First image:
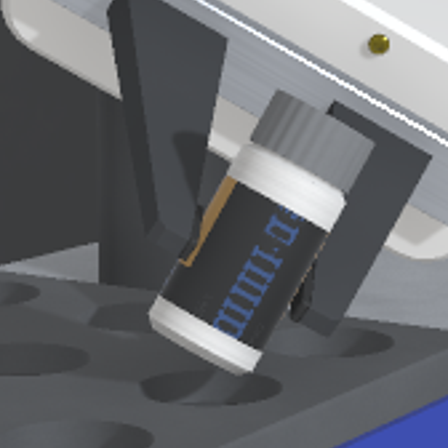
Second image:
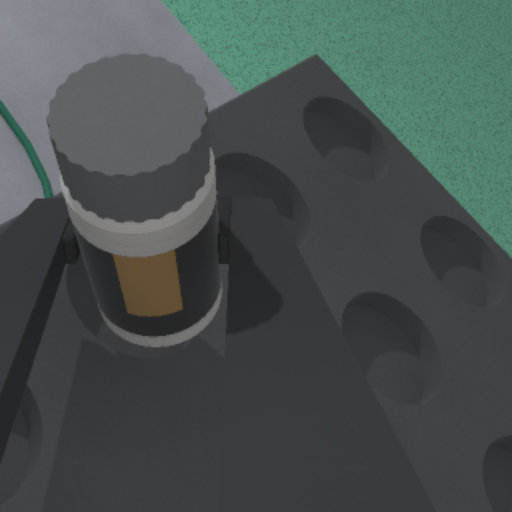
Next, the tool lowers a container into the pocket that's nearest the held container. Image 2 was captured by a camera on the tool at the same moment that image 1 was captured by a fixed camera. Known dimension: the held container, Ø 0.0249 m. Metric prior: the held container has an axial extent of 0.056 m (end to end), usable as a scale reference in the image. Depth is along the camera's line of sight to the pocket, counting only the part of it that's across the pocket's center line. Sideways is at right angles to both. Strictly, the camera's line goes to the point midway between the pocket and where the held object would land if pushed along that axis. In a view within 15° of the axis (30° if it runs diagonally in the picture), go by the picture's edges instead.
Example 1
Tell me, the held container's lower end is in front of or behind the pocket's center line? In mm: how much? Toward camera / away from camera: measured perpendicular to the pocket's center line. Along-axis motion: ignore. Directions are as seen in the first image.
4 mm behind
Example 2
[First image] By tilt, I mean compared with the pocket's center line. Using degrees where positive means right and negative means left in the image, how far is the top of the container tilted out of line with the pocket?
29°
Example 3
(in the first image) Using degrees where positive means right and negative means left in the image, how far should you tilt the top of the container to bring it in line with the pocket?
-29°
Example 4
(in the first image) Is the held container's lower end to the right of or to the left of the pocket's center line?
left
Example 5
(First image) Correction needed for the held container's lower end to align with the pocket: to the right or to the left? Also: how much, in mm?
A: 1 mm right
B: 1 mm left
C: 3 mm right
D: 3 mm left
C
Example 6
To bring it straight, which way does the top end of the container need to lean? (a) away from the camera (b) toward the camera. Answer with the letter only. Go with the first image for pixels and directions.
b
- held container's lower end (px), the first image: [195, 351]
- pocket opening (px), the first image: [209, 387]
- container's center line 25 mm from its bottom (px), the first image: [253, 247]
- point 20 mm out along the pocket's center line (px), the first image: [208, 294]
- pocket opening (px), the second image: [136, 291]
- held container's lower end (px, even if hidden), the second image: [160, 295]
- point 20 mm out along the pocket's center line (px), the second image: [180, 240]
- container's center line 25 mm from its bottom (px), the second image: [148, 227]
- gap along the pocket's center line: 7 mm
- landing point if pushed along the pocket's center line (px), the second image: [145, 311]
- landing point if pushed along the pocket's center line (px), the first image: [195, 383]
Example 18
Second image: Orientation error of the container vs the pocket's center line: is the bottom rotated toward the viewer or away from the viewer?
away
